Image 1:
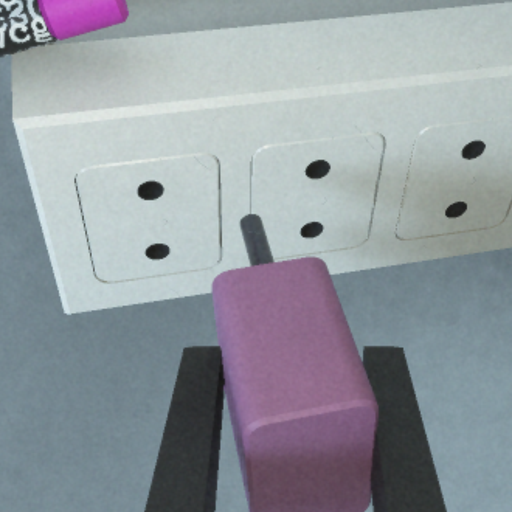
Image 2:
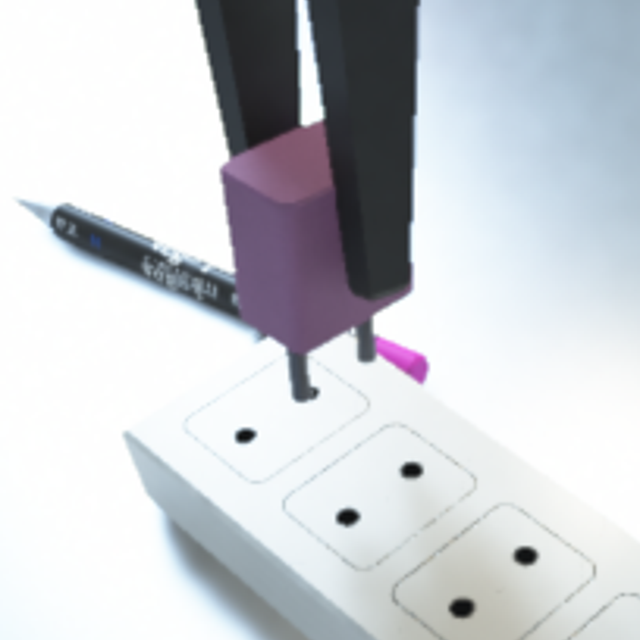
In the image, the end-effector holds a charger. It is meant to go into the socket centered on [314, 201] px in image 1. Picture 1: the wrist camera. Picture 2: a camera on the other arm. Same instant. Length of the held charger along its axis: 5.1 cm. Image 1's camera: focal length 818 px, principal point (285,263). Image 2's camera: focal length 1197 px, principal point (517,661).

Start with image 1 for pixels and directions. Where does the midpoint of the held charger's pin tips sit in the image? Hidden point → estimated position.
(252,257)
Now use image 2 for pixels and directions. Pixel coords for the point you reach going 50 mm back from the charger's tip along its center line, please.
(317,159)
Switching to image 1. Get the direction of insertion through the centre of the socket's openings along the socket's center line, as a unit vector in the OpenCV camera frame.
[-0.22, -0.75, 0.63]
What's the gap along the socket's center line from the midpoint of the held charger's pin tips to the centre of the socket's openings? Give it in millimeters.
18.6 mm
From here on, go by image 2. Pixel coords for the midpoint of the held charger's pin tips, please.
(334,378)
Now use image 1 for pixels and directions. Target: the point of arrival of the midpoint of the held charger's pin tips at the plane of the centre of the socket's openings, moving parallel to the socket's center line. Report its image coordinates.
(235,192)
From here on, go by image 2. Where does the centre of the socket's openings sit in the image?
(380,493)
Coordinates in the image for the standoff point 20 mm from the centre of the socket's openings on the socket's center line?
(369,429)
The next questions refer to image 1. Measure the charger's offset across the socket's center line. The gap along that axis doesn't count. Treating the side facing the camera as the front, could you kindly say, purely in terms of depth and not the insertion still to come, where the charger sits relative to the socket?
In front of it
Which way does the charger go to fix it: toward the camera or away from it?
Away from the camera, 9.9 mm.
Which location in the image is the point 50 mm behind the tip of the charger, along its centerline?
(311,470)
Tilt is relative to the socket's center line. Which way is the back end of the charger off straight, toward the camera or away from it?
Toward the camera, by 6°.
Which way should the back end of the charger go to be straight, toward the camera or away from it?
Away from the camera, by 6°.
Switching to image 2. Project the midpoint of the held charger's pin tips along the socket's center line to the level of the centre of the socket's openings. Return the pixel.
(346,439)
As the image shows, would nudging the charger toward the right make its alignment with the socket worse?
No
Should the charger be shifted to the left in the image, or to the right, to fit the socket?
It should be shifted to the right.
